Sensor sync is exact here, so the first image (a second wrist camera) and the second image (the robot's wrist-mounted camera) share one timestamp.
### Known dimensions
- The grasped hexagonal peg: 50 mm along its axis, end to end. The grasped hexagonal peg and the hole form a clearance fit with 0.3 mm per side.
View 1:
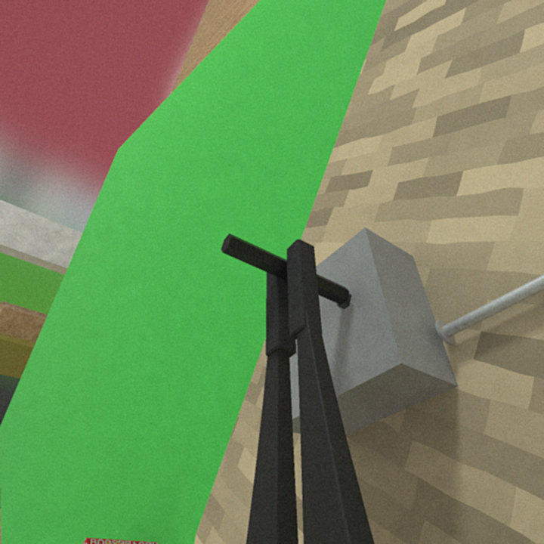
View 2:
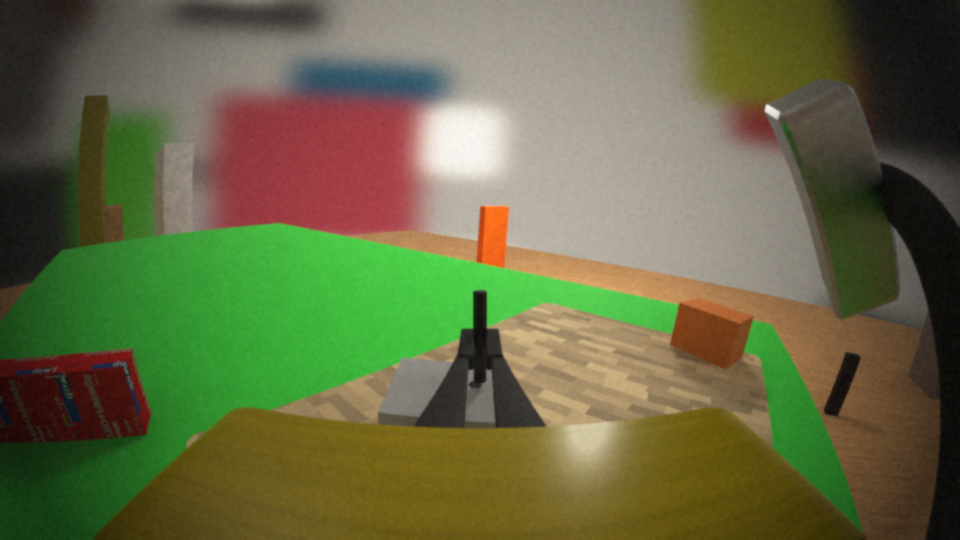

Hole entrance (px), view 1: (343, 300)
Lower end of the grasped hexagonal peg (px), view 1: (343, 296)
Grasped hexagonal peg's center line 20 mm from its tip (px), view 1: (299, 276)
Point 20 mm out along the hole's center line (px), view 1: (303, 282)
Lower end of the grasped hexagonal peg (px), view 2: (480, 380)
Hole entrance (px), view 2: (475, 384)
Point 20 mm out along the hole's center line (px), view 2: (477, 352)
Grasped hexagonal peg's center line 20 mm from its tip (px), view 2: (480, 346)
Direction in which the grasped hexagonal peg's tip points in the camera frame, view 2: [0.00, 0.99, 0.16]
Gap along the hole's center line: 0.0029 m
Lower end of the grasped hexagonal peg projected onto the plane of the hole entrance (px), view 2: (479, 385)
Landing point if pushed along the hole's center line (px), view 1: (348, 298)
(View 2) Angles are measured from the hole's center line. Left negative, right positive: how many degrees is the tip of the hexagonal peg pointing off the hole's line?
4.1°
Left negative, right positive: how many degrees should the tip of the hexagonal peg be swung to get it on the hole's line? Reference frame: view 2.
-4.1°
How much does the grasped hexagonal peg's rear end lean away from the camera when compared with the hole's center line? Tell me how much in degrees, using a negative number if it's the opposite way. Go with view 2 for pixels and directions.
3.3
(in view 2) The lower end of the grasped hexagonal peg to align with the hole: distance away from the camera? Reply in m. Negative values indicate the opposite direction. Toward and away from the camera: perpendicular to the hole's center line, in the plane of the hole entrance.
0.0004
